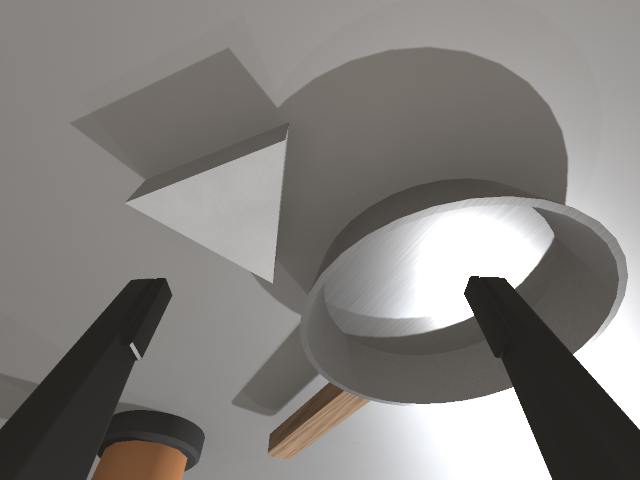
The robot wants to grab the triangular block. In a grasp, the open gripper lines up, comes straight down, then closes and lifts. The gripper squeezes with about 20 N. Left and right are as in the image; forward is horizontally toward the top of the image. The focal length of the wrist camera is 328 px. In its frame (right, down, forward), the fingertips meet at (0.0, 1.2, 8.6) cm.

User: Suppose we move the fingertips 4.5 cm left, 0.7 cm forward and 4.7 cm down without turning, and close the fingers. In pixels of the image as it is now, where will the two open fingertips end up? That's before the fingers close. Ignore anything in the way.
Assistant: (87, 181) and (300, 180)

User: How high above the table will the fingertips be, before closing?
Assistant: 2.9 cm

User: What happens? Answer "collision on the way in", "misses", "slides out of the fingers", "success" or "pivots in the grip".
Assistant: misses
